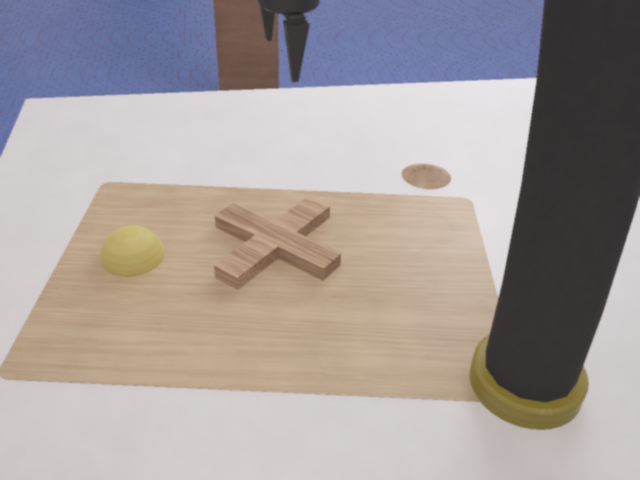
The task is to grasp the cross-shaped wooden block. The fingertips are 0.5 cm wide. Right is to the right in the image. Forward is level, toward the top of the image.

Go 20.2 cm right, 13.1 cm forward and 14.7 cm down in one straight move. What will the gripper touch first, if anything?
Nothing
